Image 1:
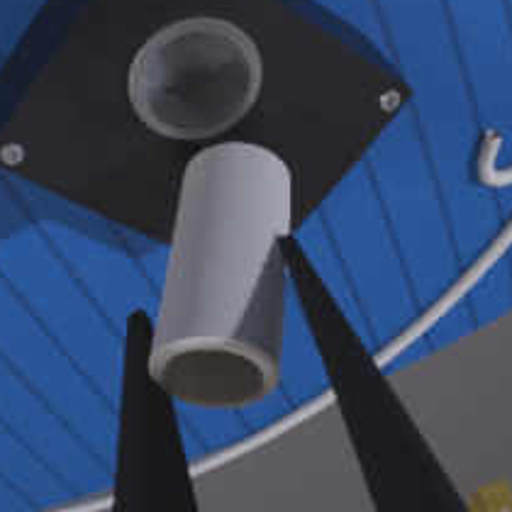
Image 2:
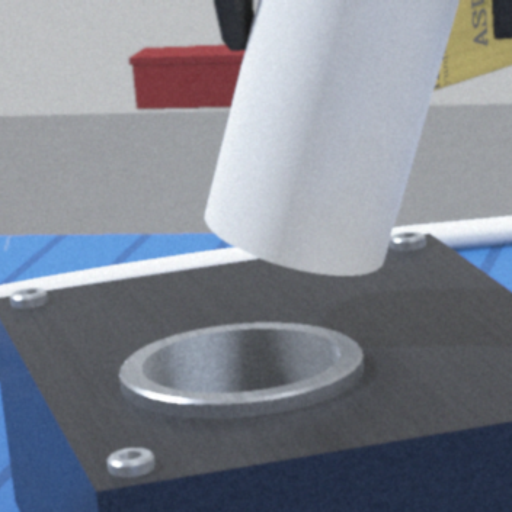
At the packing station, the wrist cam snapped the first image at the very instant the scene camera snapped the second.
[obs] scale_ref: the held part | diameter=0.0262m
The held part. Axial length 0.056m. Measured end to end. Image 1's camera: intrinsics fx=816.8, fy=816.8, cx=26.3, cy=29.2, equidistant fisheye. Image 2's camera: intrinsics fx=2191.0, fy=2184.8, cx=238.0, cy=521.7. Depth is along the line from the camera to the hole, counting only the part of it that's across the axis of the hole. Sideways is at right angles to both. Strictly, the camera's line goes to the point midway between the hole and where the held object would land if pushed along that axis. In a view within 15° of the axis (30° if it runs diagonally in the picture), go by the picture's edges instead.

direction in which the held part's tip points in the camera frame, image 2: [-0.24, 0.87, 0.44]
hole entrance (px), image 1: [196, 82]
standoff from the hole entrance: 9.8 mm
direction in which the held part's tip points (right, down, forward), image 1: [0.26, -0.55, 0.79]
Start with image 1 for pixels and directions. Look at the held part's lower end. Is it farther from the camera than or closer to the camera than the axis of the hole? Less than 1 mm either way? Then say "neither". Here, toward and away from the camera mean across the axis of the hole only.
farther
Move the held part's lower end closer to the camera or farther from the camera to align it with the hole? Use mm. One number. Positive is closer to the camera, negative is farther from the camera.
25.0
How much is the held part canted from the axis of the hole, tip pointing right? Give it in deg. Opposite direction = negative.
19
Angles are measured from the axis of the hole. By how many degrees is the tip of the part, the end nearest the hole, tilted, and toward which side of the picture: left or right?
19° to the right
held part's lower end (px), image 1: [237, 183]
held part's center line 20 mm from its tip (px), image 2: [330, 103]
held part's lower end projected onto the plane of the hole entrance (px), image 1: [228, 160]
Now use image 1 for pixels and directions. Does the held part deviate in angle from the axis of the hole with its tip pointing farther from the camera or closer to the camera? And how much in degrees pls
2° closer
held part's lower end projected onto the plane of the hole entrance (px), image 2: [299, 303]
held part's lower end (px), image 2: [294, 237]
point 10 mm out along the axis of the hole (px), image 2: [234, 287]
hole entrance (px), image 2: [240, 359]
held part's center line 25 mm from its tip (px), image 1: [228, 261]
